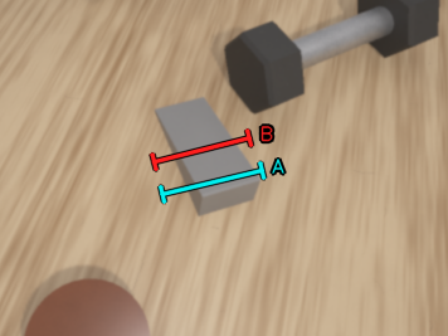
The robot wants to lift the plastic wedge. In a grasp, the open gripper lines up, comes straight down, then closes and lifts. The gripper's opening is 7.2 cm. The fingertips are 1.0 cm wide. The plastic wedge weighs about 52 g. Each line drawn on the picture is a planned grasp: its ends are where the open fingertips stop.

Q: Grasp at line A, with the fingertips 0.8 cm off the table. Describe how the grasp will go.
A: It's held firmly, and lifts cleanly.
